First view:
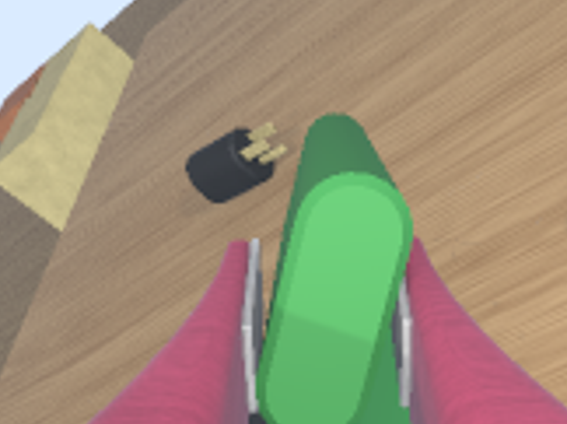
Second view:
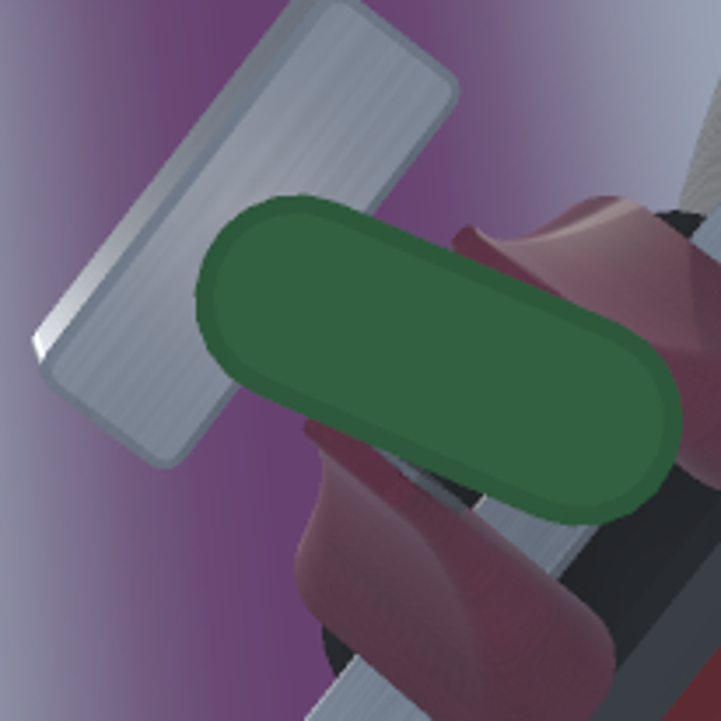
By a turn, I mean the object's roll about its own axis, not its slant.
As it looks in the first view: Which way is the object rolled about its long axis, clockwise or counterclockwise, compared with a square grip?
Clockwise
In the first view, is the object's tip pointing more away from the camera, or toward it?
Away
